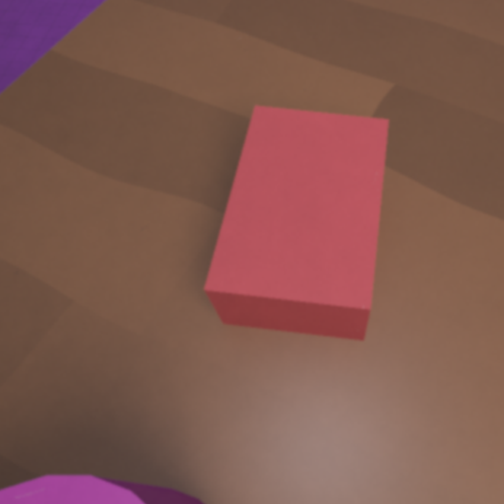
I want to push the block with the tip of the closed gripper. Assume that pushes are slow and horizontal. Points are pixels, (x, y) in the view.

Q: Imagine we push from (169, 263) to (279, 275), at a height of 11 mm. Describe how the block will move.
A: It slides, and turns counterclockwise by about 25° (seen from above).
